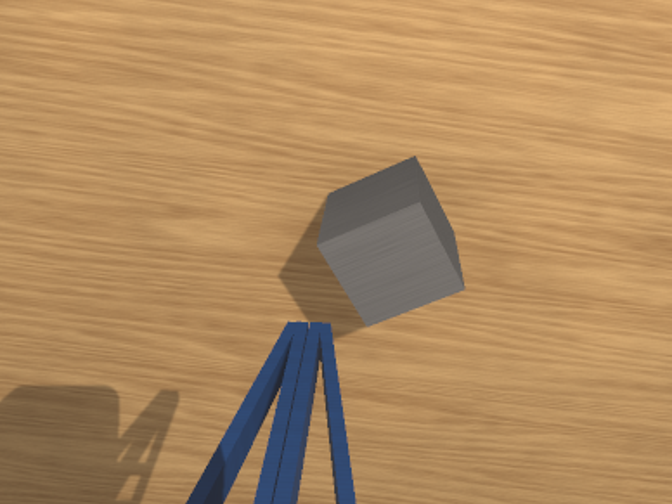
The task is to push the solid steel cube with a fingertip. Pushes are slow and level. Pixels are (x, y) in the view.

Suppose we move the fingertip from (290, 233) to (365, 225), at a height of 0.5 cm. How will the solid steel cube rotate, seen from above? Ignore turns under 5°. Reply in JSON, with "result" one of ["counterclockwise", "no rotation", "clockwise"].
{"result": "no rotation"}
